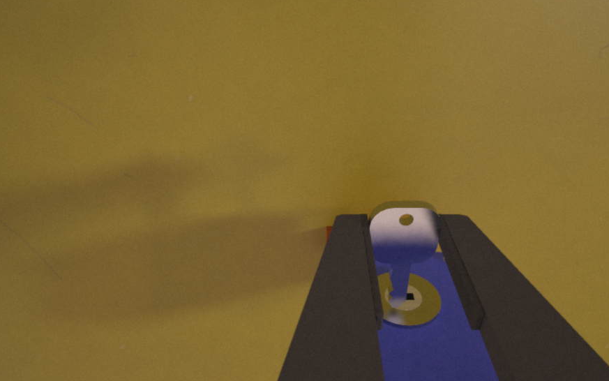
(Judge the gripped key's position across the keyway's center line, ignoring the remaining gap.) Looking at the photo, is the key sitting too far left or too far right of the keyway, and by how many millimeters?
Too far left, 2.5 mm
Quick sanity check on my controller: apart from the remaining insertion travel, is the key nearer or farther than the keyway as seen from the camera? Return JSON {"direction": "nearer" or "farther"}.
{"direction": "nearer"}
